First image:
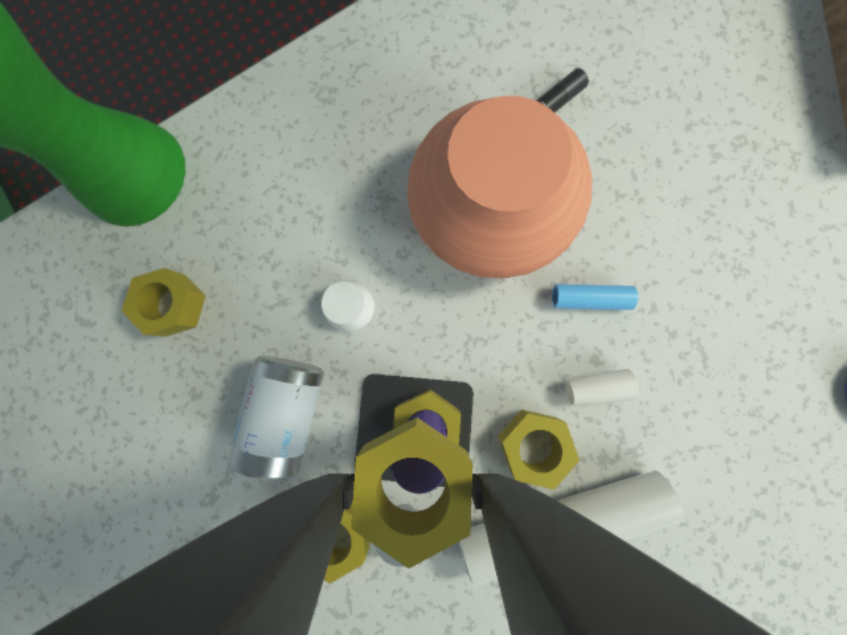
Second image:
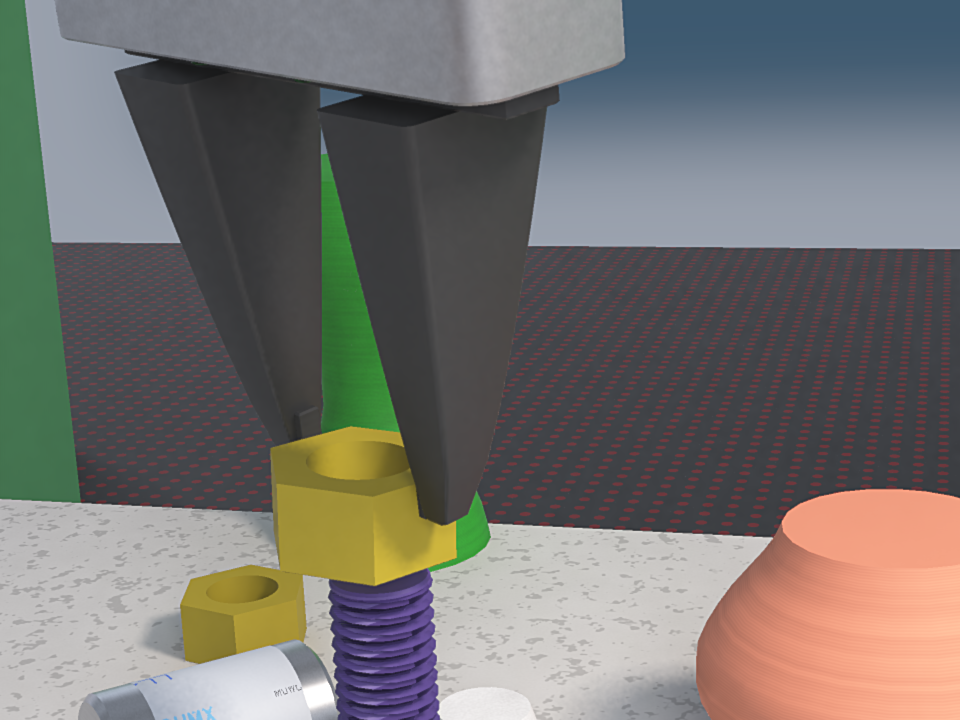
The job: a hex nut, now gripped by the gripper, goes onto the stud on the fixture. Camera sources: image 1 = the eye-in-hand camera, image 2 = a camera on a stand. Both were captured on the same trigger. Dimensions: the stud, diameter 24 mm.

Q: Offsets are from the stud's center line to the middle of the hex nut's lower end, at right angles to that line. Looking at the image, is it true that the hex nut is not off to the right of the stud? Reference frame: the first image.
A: Yes
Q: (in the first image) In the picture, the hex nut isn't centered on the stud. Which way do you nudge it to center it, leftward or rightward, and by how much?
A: Rightward, 0.7 mm
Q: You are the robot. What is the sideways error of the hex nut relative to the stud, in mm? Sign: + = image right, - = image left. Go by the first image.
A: -0.7 mm
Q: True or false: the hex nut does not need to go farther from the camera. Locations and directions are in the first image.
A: True
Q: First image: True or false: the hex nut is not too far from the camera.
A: False
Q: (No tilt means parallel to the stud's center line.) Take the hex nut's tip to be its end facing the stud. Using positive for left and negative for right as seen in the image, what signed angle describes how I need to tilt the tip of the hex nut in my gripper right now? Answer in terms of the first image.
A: -3°
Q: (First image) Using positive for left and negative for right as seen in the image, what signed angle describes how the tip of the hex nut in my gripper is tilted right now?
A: 3°
